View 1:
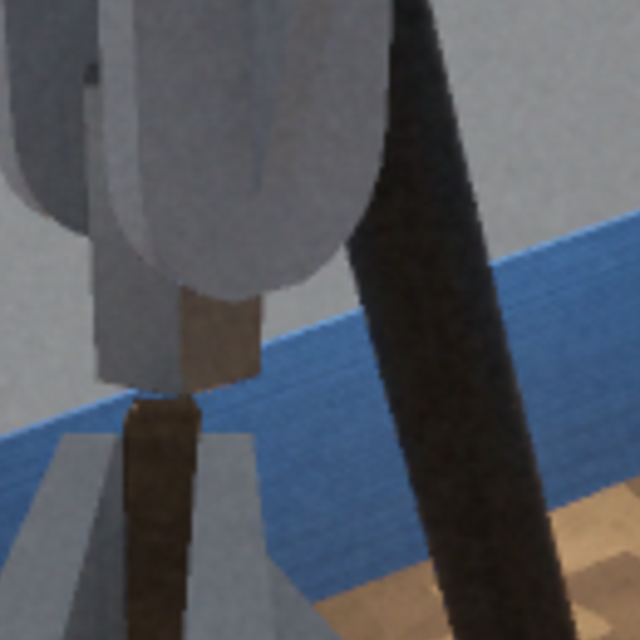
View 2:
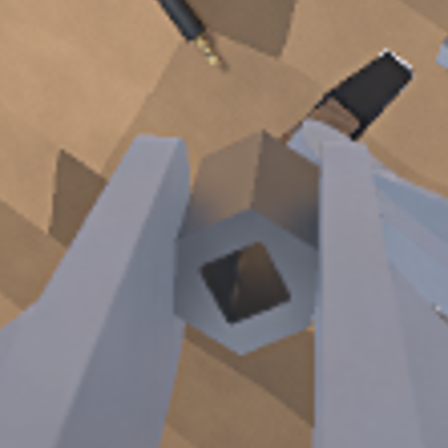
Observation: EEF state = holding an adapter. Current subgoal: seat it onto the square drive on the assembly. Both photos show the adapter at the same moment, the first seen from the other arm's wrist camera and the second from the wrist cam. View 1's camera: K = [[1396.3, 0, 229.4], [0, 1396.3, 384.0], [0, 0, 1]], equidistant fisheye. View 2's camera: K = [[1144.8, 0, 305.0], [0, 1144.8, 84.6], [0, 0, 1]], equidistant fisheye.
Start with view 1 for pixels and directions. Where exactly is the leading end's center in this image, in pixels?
[177, 360]
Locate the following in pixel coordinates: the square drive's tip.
[162, 402]
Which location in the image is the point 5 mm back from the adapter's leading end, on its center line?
[176, 304]
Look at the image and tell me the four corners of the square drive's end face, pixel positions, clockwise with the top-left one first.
[133, 396], [194, 396], [193, 409], [129, 409]
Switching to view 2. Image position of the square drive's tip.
[256, 193]
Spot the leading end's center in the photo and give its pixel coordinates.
[258, 193]
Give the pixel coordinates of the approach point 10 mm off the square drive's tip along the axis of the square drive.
[235, 211]
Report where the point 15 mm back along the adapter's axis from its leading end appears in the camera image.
[250, 245]
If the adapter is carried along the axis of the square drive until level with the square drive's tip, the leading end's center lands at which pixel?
[265, 186]
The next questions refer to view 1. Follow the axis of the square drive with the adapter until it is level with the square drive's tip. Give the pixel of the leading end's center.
[177, 403]
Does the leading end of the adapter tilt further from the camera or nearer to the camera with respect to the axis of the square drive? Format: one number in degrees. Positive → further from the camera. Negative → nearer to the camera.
13
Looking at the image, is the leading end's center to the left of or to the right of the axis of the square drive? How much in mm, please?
1 mm right
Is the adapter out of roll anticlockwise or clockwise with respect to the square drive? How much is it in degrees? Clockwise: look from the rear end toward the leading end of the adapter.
26 deg clockwise
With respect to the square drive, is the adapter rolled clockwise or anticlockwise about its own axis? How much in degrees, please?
26 deg clockwise
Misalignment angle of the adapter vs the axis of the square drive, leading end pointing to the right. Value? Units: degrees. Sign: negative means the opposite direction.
1
